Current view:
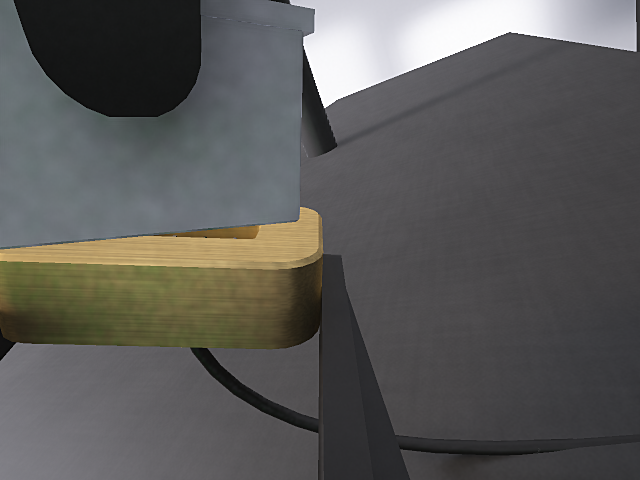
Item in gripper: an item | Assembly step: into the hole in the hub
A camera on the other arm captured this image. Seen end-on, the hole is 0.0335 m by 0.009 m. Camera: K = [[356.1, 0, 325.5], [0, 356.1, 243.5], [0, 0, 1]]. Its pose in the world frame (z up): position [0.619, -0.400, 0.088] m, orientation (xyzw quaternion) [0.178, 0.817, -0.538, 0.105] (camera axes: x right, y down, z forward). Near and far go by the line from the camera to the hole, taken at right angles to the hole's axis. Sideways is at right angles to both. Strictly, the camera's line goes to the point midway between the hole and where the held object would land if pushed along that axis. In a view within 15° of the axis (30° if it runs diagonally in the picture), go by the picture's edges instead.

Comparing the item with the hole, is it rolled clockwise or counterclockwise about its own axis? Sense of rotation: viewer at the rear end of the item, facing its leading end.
Counterclockwise
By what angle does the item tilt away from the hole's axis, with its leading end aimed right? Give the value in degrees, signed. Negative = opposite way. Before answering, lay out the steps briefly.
Leading end at (143, 224)
10 mm back along its center line: (130, 126)
If it were straight, that would be at (130, 126)
The difference has a component of 0.1 px right
At about 11.65 px/mm, that's 0.1 / 11.65 = 0.0 mm
Its rear end leans asin(0.0 / 10) = 0° that way
Final answer: 0
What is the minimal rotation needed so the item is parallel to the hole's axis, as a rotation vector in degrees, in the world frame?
[0, 0, 0]
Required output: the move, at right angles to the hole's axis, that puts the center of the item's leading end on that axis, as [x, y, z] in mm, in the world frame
[4.4, -32.3, 1.4]
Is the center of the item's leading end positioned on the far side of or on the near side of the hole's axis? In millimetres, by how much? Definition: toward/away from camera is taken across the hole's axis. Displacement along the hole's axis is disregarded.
Near side, 32.5 mm
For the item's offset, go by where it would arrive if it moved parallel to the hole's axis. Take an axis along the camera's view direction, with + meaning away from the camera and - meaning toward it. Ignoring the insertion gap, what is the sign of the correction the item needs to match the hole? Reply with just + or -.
+
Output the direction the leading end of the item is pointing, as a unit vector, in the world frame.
[0.41, 0.02, -0.91]
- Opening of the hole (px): (173, 229)
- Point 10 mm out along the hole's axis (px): (168, 178)
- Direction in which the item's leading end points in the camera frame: [-0.04, 0.94, 0.34]
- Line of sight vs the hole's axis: 73°
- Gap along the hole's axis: 10.7 mm
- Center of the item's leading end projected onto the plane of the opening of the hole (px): (155, 312)
